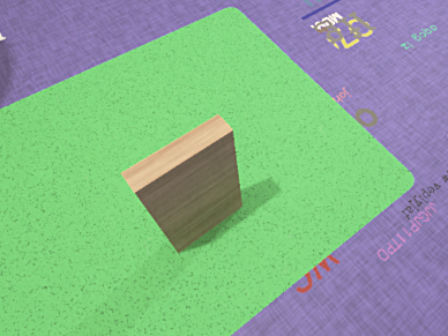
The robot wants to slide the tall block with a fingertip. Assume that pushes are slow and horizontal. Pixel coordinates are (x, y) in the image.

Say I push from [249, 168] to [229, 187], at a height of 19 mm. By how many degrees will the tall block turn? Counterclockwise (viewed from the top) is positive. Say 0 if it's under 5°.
0
